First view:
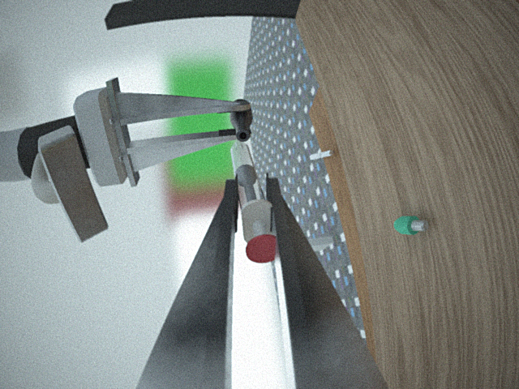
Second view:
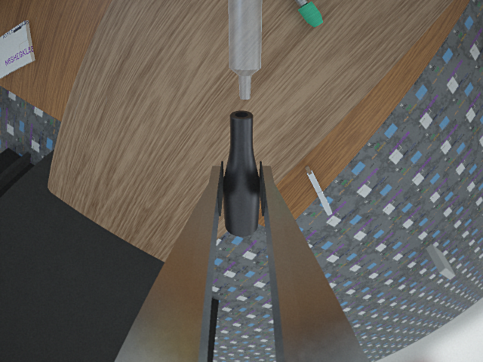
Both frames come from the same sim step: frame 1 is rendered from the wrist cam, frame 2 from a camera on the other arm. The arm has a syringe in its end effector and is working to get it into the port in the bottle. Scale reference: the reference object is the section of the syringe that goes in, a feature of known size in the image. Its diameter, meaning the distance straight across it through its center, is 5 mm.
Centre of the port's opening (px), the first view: [243, 135]
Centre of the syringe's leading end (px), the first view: [238, 142]
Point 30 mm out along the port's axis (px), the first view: [244, 154]
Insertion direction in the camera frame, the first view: [-0.09, -0.57, 0.82]
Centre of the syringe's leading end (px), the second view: [244, 98]
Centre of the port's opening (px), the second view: [241, 114]
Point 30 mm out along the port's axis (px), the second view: [241, 44]
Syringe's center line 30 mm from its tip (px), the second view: [245, 23]
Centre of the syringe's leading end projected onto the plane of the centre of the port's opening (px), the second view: [244, 118]
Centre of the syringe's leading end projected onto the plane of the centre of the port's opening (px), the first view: [237, 137]

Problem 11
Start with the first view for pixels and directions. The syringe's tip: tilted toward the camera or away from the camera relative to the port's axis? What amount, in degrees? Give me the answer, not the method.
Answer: 0°

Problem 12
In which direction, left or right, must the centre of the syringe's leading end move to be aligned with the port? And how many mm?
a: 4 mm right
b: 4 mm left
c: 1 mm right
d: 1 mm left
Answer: a

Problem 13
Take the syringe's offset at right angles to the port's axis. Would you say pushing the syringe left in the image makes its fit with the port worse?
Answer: Yes

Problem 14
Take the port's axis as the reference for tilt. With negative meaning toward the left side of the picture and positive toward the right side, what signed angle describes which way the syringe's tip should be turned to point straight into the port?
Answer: +4°

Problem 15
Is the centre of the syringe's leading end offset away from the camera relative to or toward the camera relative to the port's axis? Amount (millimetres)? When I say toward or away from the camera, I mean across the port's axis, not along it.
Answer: Away, 1 mm

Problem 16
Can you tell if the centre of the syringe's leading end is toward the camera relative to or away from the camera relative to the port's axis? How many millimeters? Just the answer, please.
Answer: Away, 1 mm

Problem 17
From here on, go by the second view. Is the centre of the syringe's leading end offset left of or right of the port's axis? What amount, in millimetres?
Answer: Right, 1 mm

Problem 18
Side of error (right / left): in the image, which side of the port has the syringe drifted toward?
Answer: Right
